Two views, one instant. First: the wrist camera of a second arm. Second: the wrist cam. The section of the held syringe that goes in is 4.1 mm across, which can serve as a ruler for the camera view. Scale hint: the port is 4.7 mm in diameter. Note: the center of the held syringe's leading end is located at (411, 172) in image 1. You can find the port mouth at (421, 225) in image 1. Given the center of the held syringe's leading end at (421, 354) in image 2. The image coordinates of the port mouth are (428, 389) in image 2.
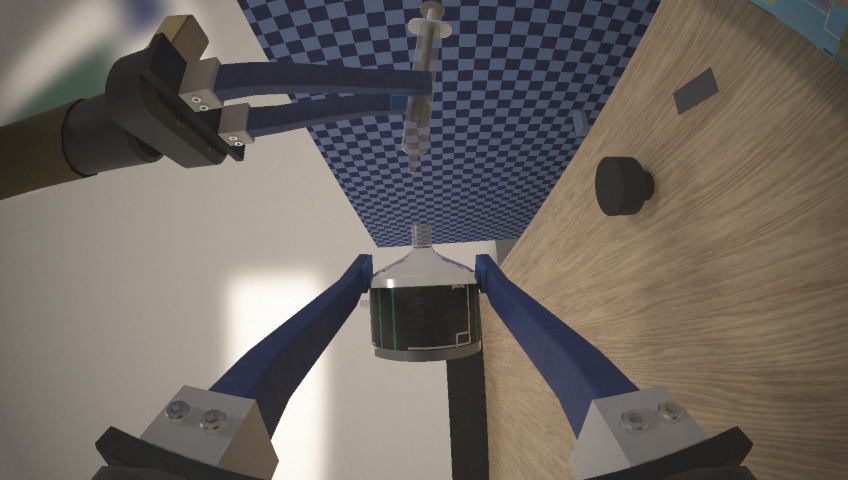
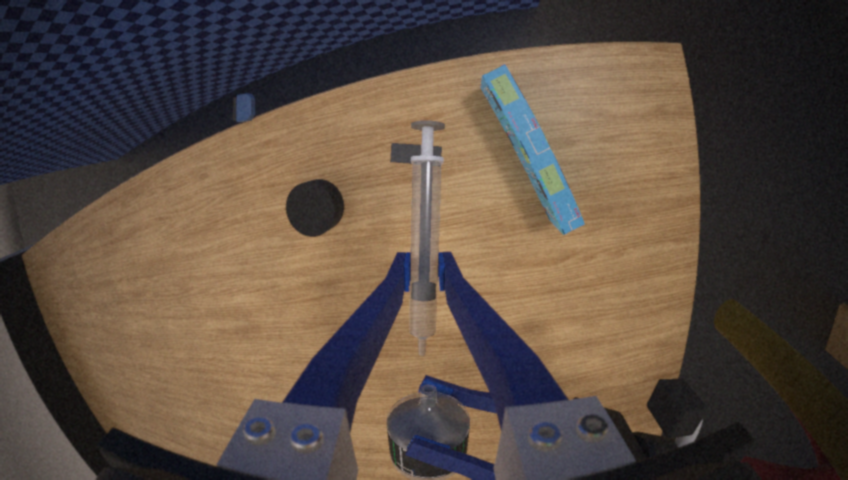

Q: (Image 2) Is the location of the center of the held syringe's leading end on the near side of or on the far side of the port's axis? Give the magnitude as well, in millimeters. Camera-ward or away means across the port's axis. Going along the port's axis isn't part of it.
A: near side, 3 mm
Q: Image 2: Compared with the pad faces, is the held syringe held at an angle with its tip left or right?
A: left
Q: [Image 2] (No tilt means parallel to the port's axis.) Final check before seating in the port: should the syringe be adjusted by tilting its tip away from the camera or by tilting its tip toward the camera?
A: It should be adjusted by tilting its tip 8° away from the camera.
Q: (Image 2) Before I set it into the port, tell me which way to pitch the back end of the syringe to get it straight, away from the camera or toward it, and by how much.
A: Toward the camera by 8°
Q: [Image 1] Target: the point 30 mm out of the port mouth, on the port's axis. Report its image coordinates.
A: (418, 158)
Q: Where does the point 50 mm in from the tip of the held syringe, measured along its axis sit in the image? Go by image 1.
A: (423, 79)
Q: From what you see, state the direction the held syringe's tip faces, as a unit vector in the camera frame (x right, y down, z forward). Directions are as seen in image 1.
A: [-0.10, 0.99, -0.11]
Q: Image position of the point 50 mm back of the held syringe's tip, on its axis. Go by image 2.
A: (424, 246)
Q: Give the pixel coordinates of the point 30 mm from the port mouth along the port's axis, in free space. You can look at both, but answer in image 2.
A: (428, 340)
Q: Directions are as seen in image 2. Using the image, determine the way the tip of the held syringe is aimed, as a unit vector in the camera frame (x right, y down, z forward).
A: [-0.03, 0.99, 0.13]
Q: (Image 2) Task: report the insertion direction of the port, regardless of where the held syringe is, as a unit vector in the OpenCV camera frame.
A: [0.01, 0.96, 0.27]
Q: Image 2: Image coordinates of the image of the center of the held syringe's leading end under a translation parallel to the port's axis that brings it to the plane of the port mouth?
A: (422, 393)
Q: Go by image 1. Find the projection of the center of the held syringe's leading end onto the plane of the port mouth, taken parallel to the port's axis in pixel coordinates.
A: (413, 226)
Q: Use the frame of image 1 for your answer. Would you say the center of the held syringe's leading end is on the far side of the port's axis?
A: yes
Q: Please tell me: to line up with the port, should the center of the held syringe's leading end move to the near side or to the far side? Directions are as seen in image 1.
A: near side
